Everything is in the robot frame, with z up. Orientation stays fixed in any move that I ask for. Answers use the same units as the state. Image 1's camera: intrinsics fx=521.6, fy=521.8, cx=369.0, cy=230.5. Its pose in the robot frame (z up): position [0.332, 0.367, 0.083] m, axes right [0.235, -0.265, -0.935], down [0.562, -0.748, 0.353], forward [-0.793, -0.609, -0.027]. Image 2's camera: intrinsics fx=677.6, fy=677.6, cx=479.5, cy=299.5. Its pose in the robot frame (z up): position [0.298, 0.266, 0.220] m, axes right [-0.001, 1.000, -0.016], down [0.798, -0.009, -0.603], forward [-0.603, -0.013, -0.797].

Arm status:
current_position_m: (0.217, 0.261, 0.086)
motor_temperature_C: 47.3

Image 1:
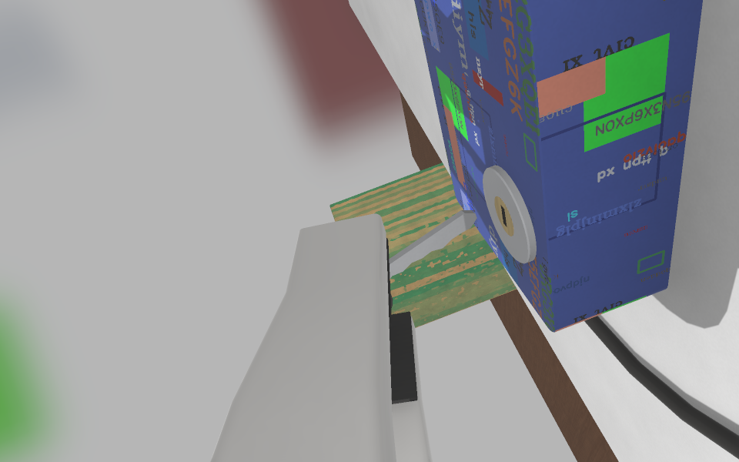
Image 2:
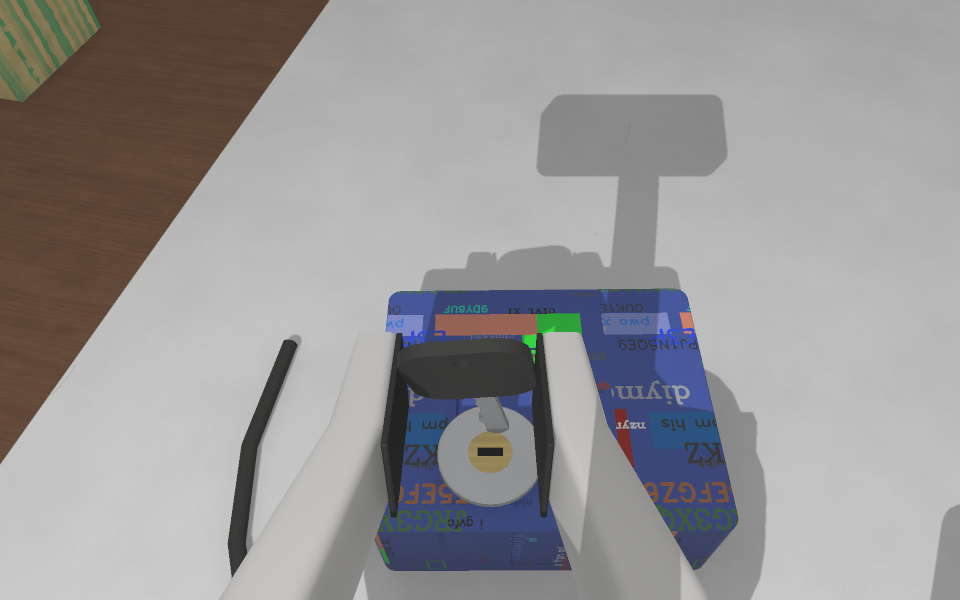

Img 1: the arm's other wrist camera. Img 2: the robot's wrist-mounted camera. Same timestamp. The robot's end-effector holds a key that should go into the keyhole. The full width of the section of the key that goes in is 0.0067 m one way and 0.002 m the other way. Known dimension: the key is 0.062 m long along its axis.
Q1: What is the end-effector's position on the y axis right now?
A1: 0.261

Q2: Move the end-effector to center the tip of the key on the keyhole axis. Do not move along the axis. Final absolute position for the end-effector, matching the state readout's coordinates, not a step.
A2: (0.220, 0.259, 0.086)

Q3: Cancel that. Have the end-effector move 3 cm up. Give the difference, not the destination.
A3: (0.000, 0.000, 0.030)
